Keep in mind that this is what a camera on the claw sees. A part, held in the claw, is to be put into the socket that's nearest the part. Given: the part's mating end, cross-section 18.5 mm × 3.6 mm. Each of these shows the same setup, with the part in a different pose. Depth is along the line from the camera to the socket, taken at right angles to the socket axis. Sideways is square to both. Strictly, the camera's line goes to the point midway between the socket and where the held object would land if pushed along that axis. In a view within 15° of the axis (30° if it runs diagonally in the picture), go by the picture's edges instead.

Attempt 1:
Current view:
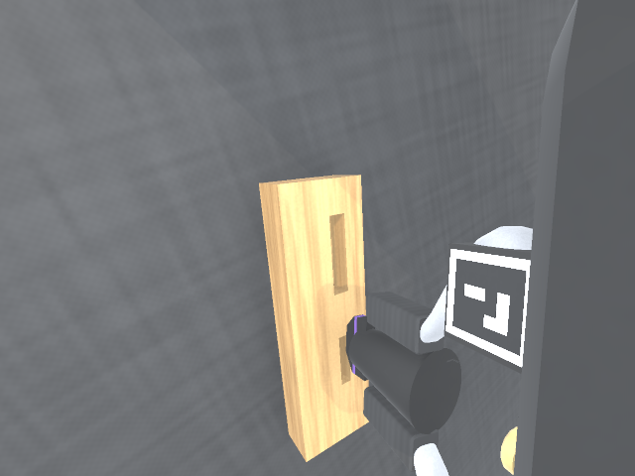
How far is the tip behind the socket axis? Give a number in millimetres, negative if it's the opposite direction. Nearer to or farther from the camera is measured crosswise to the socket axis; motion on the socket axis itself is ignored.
-7.9

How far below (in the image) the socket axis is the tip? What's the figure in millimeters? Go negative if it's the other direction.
-6.5

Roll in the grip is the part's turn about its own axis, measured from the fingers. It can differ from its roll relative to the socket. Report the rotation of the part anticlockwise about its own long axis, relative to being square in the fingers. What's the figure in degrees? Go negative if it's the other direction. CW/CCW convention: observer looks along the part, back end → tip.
0

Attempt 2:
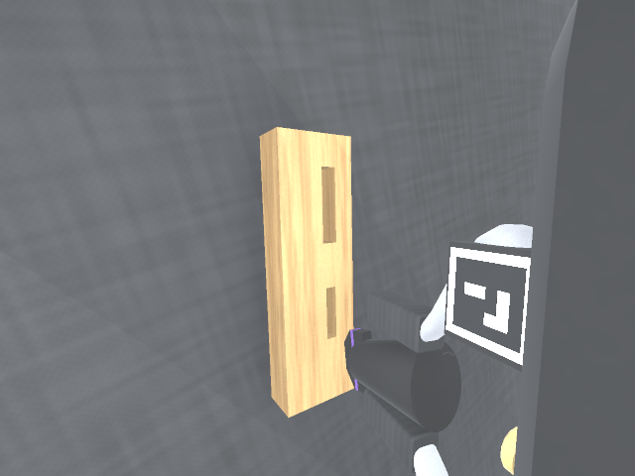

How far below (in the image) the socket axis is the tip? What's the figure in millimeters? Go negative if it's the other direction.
9.9

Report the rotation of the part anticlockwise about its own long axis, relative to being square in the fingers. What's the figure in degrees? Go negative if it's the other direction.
0

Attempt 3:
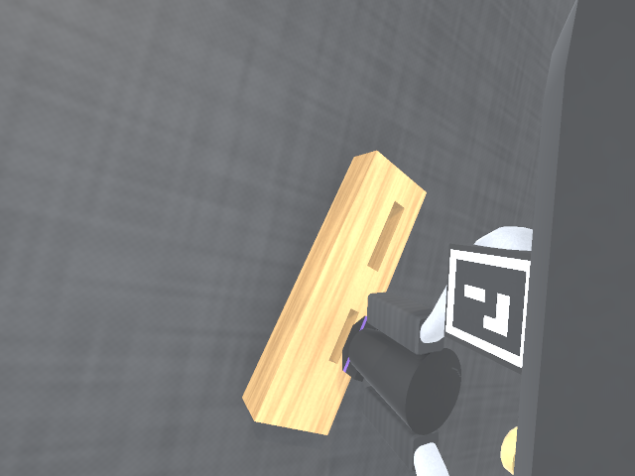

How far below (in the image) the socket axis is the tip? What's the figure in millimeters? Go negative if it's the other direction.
-0.1

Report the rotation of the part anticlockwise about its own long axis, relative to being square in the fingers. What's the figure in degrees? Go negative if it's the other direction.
-27

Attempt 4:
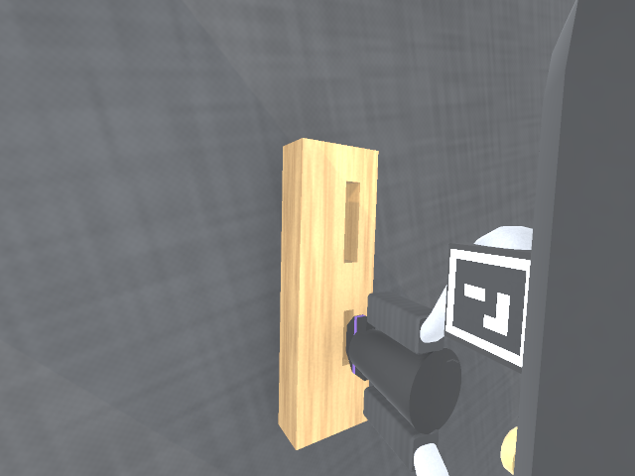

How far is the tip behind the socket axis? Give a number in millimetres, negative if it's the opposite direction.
0.0

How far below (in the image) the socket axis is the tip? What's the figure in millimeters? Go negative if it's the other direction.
0.0

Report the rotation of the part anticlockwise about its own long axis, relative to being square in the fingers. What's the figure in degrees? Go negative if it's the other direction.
0

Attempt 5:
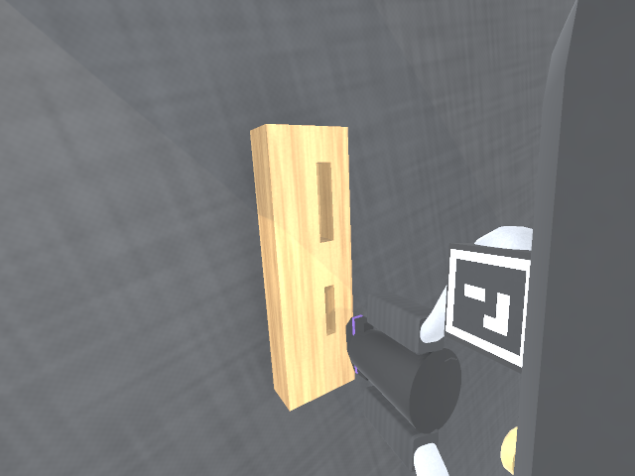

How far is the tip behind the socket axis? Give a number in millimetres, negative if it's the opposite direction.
4.2

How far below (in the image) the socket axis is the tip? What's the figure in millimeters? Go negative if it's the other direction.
4.3

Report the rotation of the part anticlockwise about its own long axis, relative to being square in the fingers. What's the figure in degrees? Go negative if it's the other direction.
6

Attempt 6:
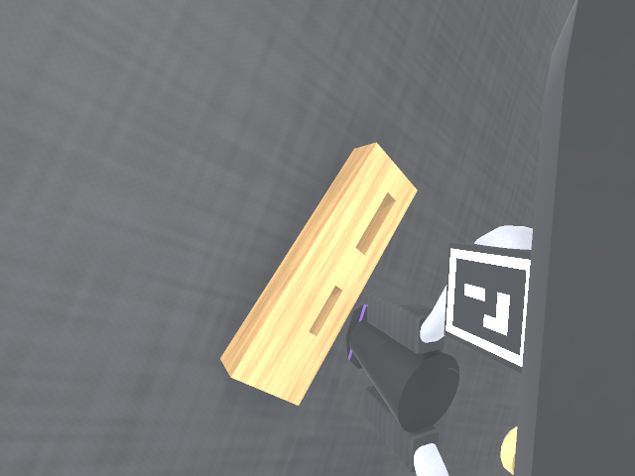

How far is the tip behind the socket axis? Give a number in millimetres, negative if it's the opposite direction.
4.1

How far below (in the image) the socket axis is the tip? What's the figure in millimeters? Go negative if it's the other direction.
0.0

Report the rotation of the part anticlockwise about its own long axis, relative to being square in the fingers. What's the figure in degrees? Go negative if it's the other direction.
-11
